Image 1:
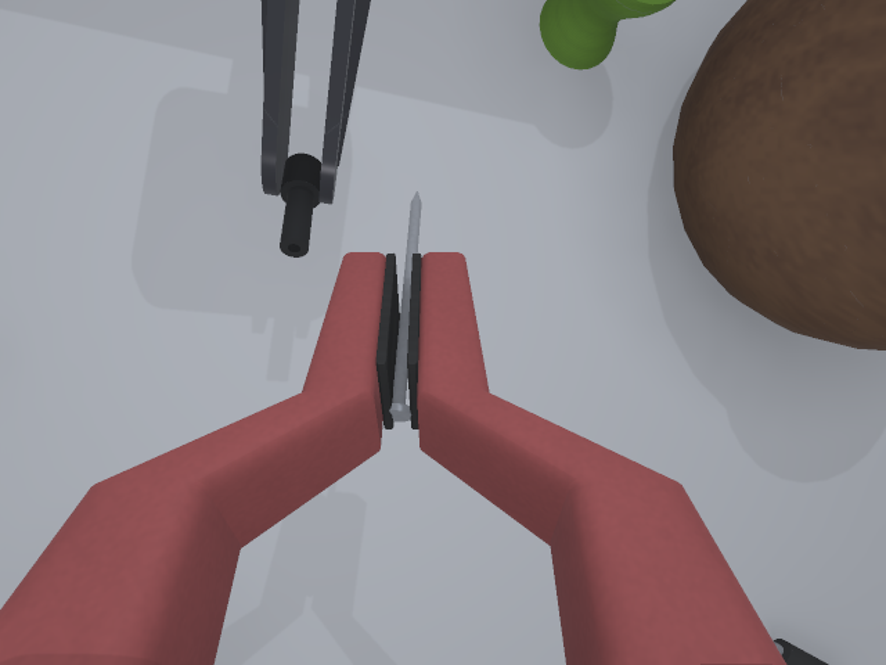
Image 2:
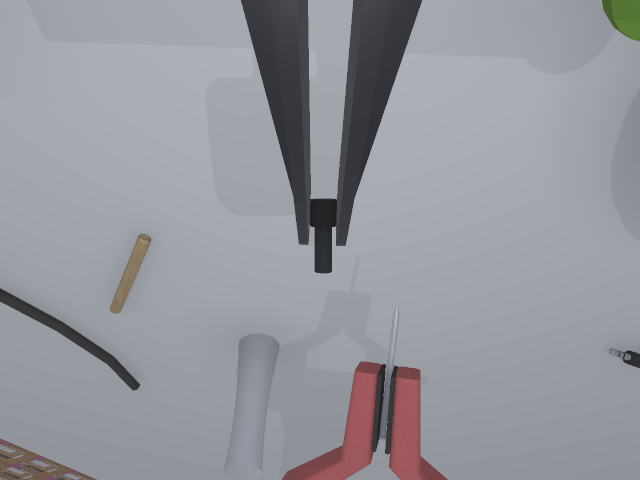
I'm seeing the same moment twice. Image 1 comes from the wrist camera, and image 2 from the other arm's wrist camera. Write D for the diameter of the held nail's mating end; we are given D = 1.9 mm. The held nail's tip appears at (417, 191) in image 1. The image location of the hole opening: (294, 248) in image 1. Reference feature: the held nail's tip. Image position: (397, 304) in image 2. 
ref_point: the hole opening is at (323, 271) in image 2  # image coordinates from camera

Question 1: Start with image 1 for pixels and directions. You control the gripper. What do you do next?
Tilt the held nail's tail end 5° right and 3° closer to the camera, pivoting on its tip. Move the held nail 22.1 mm left and 22.5 mm farther from the camera. Then push it straight in.
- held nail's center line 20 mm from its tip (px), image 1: (409, 285)
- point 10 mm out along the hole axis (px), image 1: (289, 287)
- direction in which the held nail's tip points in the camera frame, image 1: [0.04, -0.86, 0.51]
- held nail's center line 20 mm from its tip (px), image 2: (389, 369)
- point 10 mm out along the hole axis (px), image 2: (323, 300)
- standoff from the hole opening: 4.4 mm
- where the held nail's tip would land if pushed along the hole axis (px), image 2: (397, 289)
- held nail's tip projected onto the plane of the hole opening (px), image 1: (416, 174)

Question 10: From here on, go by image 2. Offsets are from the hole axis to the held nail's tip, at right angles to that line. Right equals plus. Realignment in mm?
-22.6 mm

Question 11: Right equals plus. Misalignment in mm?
22.6 mm
